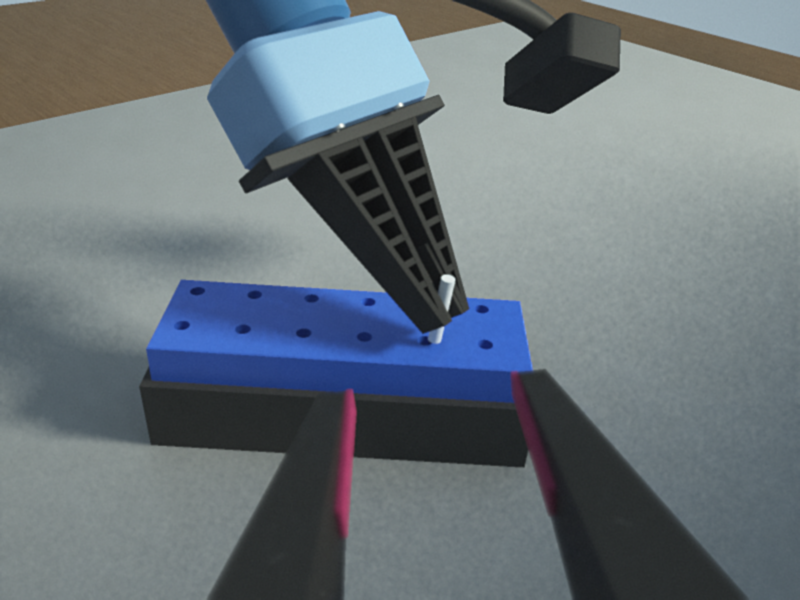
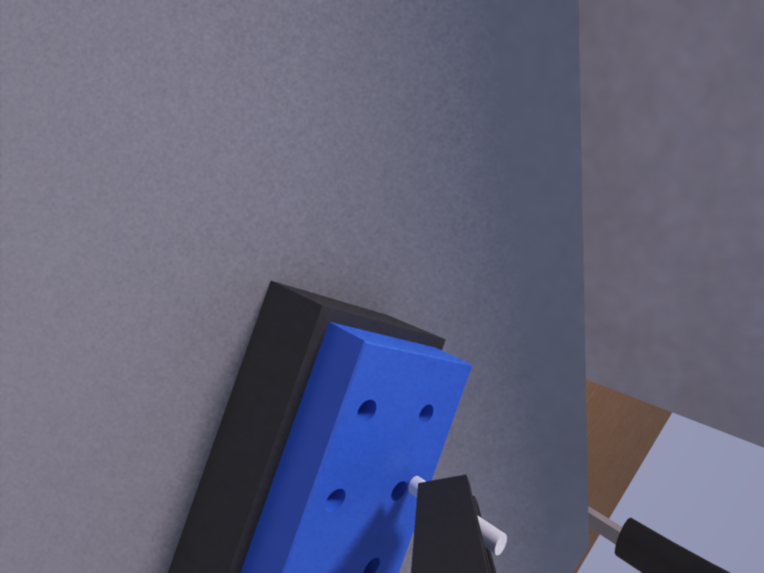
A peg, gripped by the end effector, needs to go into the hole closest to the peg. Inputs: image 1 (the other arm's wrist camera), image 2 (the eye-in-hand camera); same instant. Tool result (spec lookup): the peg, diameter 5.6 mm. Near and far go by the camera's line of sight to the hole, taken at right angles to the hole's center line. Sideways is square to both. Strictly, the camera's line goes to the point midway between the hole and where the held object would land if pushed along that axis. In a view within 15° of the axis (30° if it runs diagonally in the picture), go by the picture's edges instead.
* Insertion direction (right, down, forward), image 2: [-0.63, -0.23, 0.74]
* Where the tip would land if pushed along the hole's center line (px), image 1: (433,344)
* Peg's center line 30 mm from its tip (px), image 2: (495,540)
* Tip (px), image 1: (434,339)
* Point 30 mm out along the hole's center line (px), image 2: (473,558)
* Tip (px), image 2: (414,484)
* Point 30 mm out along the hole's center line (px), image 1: (430,283)
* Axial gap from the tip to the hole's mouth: 3.0 mm
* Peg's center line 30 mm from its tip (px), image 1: (447,282)
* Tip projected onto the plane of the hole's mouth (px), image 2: (408,479)
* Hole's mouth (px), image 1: (425,340)

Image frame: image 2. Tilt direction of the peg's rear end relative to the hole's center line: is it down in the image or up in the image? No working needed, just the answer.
Up
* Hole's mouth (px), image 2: (399,490)

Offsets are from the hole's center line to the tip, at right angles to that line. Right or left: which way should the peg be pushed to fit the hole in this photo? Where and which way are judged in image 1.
It should be pushed to the left.

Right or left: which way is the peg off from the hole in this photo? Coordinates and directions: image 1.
It's off to the right.

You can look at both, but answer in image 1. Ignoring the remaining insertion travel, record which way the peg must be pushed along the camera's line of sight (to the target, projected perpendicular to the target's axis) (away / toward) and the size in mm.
Away, 2.3 mm

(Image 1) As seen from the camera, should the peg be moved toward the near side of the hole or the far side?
far
